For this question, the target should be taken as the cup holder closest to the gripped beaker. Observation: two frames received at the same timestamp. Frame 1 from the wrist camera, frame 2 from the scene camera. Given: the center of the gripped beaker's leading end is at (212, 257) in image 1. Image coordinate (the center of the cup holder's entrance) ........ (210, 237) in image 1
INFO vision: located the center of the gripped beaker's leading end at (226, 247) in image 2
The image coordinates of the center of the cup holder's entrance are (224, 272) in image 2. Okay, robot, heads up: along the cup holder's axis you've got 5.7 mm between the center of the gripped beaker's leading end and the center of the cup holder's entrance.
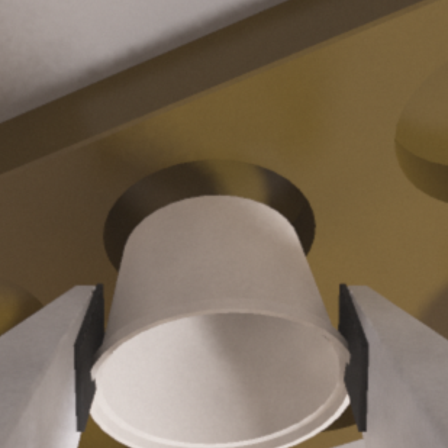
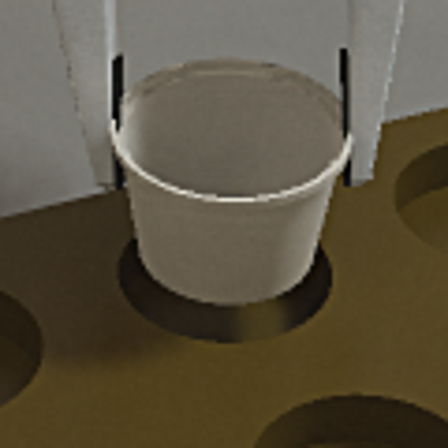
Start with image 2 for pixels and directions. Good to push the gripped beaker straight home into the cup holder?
Yes. It's lined up and straight, so slide it straight in.
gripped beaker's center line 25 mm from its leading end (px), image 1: (220, 370)
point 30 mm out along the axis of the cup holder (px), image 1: (219, 368)
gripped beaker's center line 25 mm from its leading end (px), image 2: (230, 145)
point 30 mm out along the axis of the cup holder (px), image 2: (229, 149)
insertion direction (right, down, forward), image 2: [0.03, 0.80, 0.60]
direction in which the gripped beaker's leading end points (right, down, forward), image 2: [0.03, 0.80, 0.60]
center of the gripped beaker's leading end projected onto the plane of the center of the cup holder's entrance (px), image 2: (225, 270)
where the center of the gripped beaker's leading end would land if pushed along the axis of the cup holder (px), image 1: (210, 234)

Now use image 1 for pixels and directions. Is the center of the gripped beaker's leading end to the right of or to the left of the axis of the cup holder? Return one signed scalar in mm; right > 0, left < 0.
0.1
